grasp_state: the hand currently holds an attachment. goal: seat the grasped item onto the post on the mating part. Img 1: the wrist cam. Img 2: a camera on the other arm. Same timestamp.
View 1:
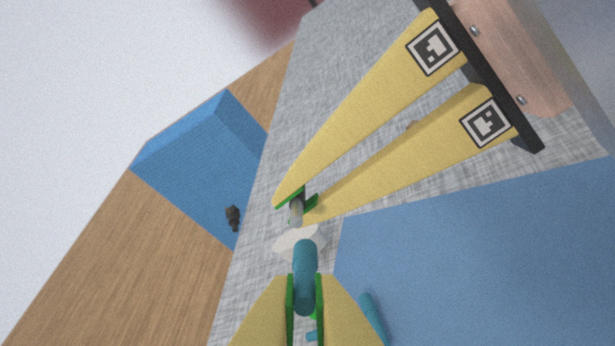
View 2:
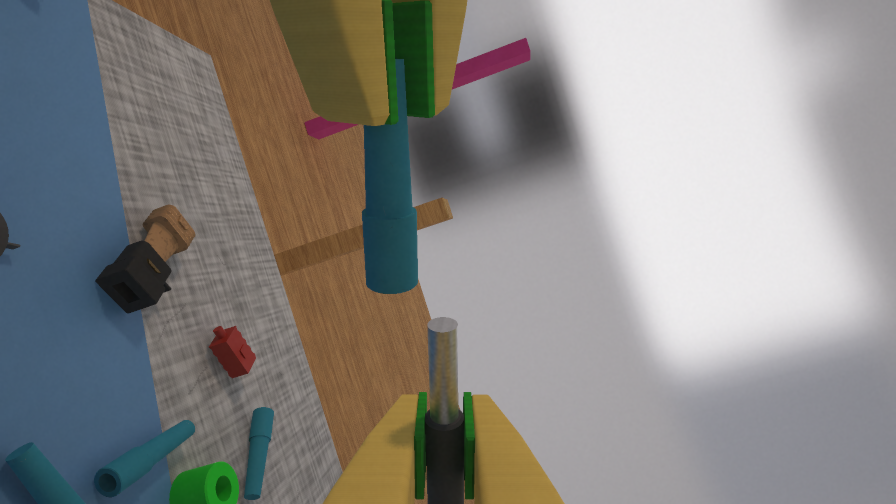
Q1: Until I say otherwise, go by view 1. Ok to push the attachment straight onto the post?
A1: Not yet. Shift the attachment 4.3 mm to the left and 9.5 mm nearer to the camera. Then slide it straight on.
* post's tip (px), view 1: (296,221)
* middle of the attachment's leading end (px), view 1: (305,249)
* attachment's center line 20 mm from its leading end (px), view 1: (304,272)
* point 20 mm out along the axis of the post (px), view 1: (295,240)
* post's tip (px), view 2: (442,324)
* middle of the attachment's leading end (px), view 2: (392,283)
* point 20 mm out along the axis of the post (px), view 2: (440,230)
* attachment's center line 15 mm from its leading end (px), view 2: (389,211)
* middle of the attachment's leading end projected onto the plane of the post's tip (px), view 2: (394,317)
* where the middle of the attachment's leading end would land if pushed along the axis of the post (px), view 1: (305,241)
